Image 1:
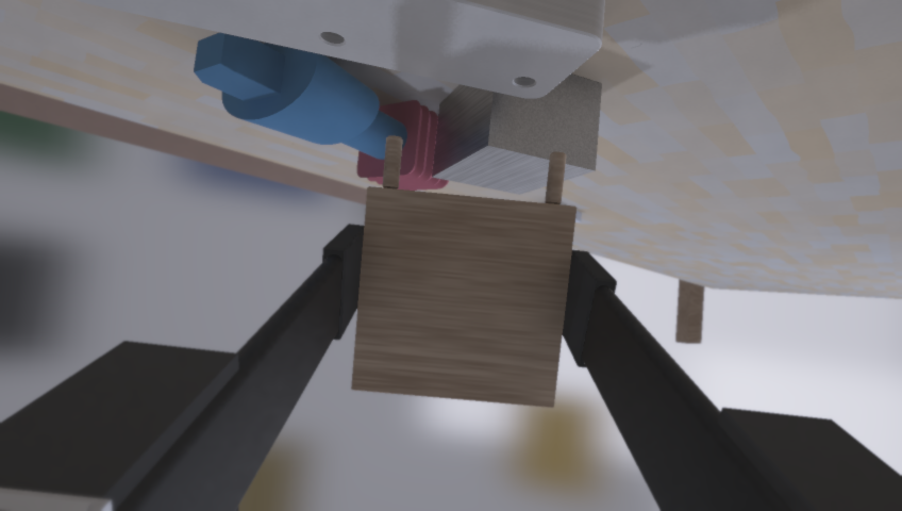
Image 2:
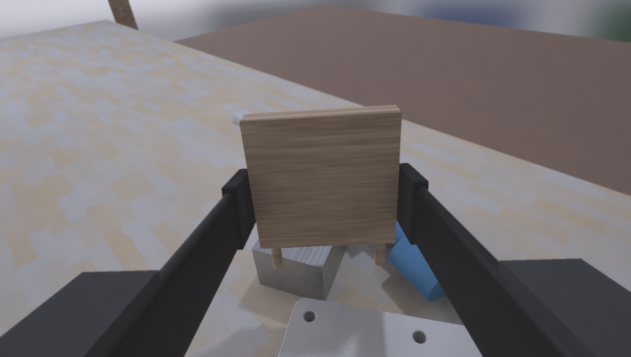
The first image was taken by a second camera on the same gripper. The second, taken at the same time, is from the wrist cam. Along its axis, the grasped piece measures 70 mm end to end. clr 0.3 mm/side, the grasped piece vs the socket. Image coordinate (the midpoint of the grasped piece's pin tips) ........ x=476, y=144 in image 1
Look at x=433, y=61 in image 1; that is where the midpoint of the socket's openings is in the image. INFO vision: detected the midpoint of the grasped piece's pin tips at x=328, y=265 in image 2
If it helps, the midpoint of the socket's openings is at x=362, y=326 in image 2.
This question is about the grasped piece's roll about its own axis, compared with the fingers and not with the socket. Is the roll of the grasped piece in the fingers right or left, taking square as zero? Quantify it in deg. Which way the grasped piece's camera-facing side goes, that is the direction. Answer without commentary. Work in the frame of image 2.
0°

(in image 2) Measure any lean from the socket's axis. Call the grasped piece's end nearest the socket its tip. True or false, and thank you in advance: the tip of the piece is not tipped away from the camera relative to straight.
True

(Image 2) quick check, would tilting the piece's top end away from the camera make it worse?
yes

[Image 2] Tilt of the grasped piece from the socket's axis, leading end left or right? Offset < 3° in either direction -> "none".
none

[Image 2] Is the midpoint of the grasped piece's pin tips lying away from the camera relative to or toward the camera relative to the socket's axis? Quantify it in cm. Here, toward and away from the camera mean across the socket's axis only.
away, 2.20 cm

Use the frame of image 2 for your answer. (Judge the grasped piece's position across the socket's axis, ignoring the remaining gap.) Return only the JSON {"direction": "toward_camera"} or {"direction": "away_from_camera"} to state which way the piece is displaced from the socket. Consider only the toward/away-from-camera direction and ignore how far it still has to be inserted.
{"direction": "away_from_camera"}

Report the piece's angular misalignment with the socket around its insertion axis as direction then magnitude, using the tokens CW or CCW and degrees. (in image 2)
CCW 13

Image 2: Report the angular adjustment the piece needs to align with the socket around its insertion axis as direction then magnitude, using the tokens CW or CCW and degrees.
CW 13
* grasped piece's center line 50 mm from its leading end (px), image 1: x=459, y=324
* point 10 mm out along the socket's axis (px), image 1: x=428, y=104
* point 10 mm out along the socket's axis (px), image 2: x=363, y=312
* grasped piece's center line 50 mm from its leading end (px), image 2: x=322, y=164
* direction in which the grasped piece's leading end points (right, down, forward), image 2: [0.06, 0.89, 0.45]
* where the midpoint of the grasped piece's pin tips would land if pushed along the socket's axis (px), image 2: x=329, y=280
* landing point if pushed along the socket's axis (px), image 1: x=480, y=107

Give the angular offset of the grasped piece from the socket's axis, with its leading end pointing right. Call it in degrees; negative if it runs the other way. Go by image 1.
-1
